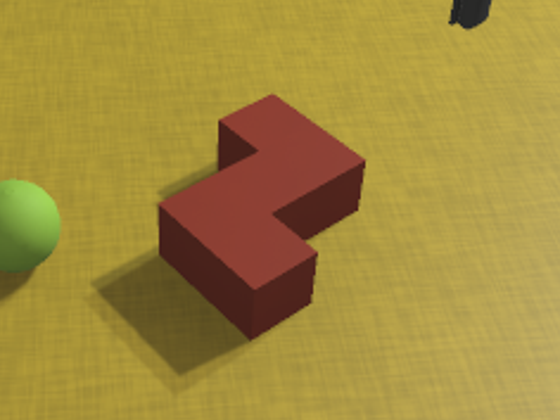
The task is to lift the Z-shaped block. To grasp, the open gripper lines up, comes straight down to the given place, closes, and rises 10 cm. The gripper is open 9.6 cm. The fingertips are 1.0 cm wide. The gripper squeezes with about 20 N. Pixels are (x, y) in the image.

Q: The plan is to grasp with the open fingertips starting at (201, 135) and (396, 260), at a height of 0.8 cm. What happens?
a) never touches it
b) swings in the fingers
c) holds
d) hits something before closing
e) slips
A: c
